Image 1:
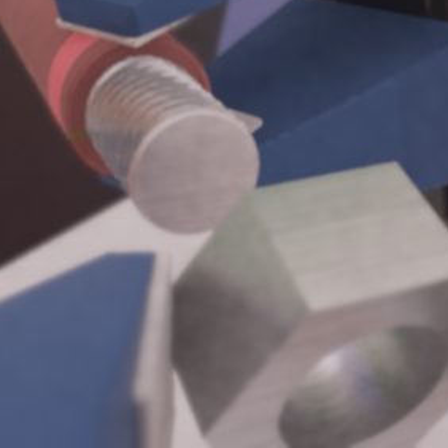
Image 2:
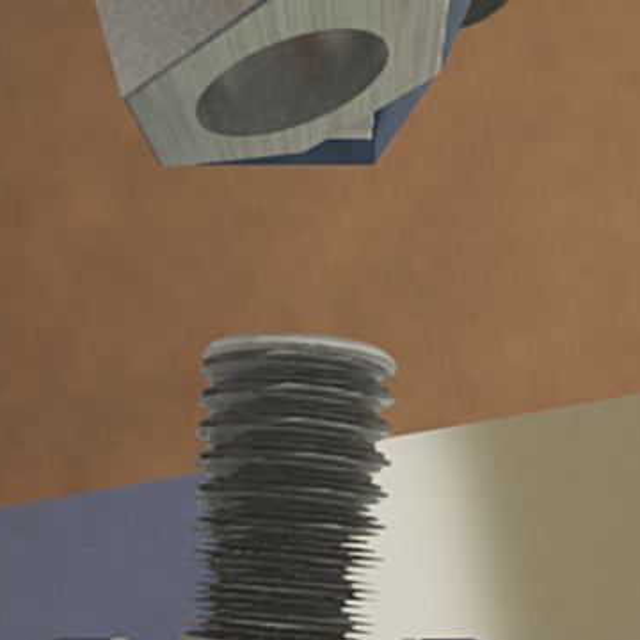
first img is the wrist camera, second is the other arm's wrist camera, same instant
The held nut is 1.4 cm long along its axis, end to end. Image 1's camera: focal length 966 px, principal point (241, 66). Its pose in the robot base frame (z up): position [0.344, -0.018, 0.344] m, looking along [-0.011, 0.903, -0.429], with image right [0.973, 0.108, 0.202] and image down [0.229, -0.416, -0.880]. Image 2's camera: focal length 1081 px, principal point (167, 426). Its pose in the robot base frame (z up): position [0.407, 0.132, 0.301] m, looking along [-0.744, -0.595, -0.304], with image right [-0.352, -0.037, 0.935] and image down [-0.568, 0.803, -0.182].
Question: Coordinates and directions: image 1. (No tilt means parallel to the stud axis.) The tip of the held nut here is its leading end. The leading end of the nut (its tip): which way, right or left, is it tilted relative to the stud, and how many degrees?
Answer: Left, 2.6°
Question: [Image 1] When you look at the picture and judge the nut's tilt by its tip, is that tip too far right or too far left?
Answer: The tip is too far left.
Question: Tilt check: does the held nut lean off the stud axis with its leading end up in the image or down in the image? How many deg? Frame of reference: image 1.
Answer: 20.3° up
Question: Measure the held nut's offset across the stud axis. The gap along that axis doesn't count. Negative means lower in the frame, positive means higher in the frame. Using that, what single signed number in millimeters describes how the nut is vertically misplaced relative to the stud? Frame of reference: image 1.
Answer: -2.0 mm
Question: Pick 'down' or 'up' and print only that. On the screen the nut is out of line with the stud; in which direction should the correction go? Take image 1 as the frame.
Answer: up
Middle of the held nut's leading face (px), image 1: (298, 274)
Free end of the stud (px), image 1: (197, 175)
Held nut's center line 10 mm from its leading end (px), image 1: (346, 357)
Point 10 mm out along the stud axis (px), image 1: (227, 210)
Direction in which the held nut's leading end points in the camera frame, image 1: [-0.37, -0.58, 0.73]
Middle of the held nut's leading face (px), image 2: (291, 86)
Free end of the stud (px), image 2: (299, 354)
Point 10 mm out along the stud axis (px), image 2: (308, 236)
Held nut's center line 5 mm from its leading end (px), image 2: (274, 32)
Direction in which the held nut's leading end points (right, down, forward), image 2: [0.26, 0.95, -0.17]
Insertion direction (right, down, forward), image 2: [-0.09, 0.98, -0.15]
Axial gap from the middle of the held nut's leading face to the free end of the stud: 21.7 mm
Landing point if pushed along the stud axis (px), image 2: (270, 344)
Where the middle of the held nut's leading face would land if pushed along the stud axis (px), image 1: (221, 187)
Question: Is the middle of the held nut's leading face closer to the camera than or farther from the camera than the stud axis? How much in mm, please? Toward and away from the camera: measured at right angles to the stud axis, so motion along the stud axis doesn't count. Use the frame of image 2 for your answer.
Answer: 2.7 mm closer
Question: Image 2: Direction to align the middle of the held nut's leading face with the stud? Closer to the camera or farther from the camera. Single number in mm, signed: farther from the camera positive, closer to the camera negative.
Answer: +2.7
